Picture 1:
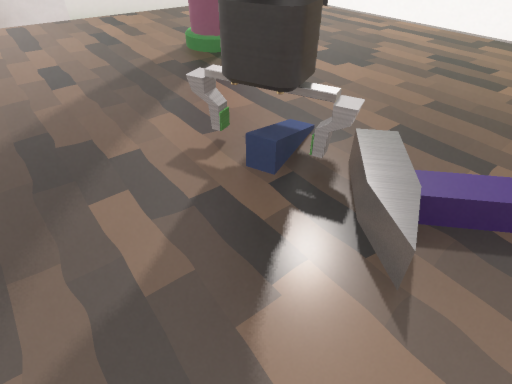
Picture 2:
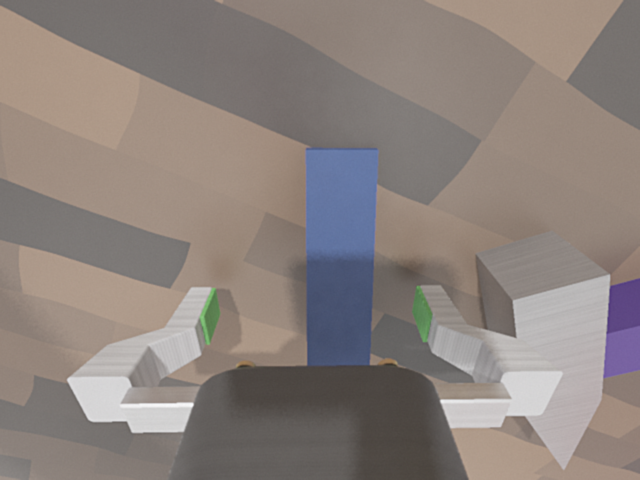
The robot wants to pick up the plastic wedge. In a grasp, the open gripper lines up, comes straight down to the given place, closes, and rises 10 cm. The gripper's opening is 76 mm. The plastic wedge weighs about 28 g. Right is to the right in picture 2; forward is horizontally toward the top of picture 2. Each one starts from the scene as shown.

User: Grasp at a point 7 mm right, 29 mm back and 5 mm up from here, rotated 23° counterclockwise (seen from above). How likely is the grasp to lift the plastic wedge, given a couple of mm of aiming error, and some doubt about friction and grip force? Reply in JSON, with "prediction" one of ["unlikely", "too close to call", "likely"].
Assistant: {"prediction": "unlikely"}

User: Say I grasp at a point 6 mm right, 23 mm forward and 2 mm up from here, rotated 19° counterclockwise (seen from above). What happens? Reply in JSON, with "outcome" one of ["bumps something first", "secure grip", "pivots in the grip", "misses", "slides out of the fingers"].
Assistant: {"outcome": "slides out of the fingers"}

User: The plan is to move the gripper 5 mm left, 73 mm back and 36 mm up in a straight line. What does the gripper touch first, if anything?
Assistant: Nothing

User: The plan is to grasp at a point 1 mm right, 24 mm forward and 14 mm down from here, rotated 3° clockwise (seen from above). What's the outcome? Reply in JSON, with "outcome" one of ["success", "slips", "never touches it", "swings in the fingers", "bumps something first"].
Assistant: {"outcome": "bumps something first"}

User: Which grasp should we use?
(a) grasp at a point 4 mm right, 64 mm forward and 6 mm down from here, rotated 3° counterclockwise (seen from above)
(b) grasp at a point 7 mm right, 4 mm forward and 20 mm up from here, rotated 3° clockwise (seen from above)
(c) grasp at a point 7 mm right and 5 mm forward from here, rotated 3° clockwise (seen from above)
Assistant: (c)
